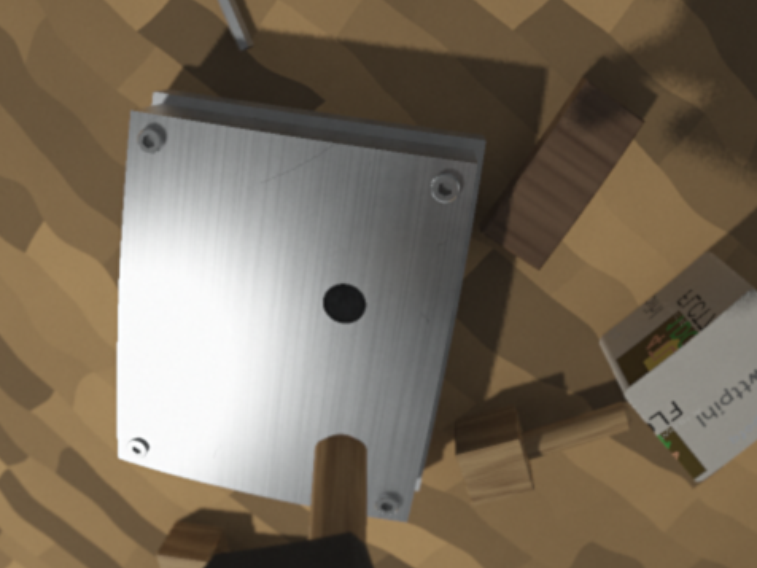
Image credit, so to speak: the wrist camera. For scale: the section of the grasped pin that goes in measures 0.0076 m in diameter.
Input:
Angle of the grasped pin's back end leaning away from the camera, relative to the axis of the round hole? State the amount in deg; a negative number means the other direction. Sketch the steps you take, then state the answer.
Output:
Tip at (341, 443)
10 mm back along its center line: (339, 499)
If it were straight, that would be at (330, 482)
The difference has a component of 16.2 px away from the camera
At about 5.49 px/mm, that's 16.2 / 5.49 = 3.0 mm
Its back end leans asin(3.0 / 10) = 17° that way, so its tip points towards the camera
Answer: 17
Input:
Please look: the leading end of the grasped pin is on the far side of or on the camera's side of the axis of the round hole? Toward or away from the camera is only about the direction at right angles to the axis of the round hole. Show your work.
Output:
Tip at (341, 443), round hole at (344, 303)
Gap along the axis ≈ 45.0 mm
Pushed straight in, it lands at (372, 324)
Its miss has a component of 11.4 px away from the camera
Scale that way ≈ 4.36 px/mm
Offset = 11.4 / 4.36 = 2.6 mm
Answer: Far side
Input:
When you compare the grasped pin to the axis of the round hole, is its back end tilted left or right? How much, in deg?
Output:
Right, 11 degrees
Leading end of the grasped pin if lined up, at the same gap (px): (300, 415)
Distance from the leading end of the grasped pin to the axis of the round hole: 7.4 mm
